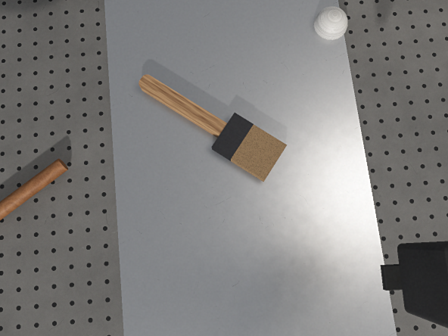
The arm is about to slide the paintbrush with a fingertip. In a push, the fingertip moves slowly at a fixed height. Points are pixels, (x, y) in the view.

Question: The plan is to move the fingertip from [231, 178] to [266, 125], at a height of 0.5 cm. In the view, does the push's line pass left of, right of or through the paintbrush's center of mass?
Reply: Right of it

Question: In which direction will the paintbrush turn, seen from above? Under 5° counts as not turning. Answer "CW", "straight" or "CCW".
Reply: CCW
